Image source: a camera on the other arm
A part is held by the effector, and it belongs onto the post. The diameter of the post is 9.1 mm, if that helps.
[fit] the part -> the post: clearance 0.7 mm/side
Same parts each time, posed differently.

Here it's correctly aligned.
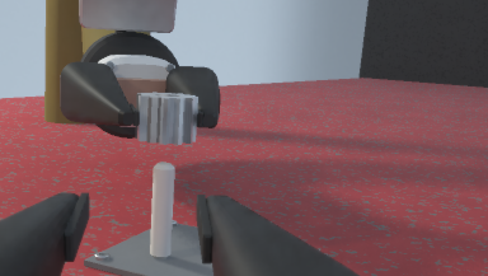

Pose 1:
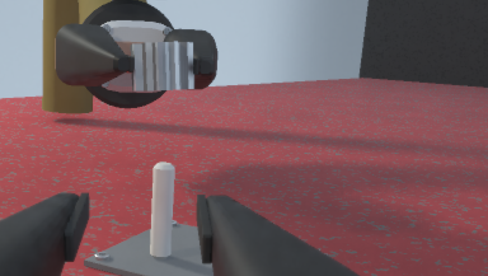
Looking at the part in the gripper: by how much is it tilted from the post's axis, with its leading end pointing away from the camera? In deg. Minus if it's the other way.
-4
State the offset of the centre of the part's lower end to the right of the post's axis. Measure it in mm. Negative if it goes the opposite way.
-2

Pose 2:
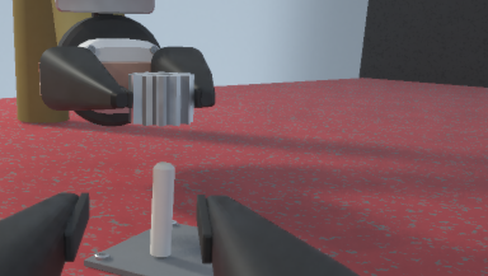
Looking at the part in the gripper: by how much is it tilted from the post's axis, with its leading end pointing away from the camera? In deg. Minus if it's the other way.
+1
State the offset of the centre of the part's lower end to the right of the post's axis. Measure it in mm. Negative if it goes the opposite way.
-2

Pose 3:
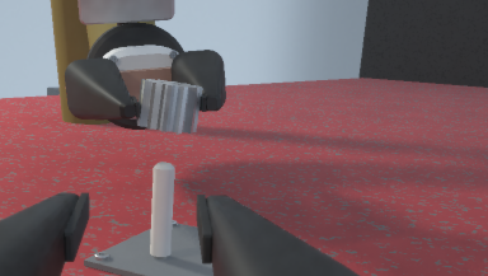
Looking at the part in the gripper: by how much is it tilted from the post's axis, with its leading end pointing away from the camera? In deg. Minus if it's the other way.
0
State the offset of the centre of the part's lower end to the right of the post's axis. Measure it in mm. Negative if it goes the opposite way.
0

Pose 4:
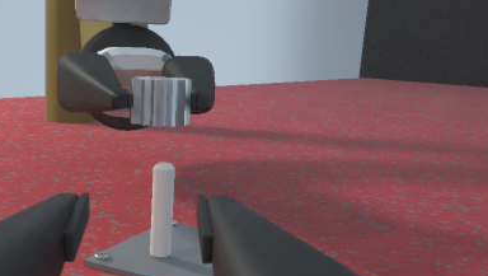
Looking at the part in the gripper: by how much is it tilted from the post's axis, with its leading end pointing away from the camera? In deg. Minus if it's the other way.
-1
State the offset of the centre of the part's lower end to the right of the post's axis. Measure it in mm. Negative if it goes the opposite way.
-3

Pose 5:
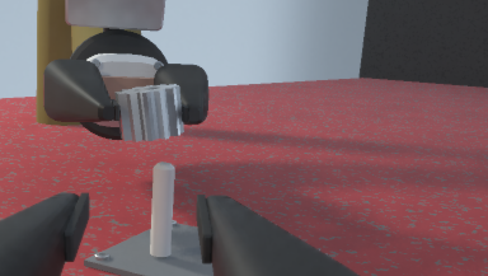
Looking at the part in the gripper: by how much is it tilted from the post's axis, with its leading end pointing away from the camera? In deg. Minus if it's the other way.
+1
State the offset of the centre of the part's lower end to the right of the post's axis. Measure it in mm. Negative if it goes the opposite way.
-5

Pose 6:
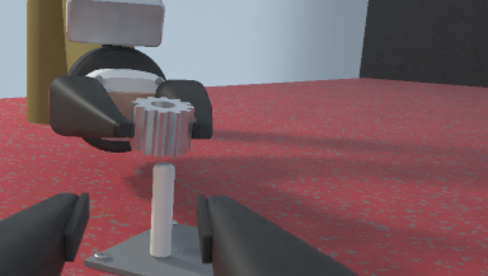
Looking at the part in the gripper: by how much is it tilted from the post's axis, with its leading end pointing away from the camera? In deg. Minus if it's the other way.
+8
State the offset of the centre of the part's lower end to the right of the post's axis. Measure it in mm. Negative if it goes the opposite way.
-2

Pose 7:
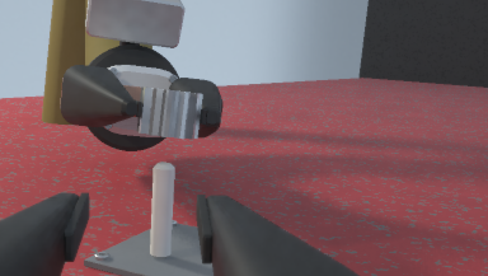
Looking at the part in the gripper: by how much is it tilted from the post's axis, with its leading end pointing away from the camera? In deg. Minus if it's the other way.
-4
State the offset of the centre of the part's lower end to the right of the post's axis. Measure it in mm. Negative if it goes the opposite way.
+1
